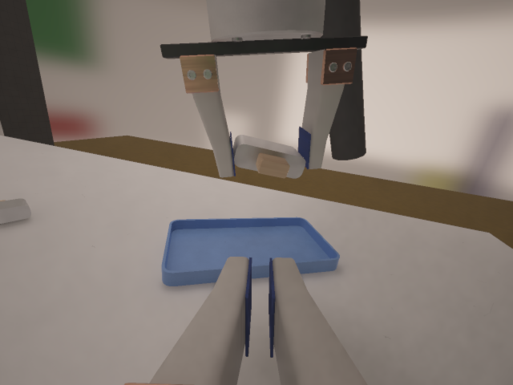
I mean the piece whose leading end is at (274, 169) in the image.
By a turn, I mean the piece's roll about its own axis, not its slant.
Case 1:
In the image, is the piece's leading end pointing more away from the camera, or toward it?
Toward
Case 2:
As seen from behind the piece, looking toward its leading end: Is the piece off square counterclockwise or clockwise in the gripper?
Counterclockwise
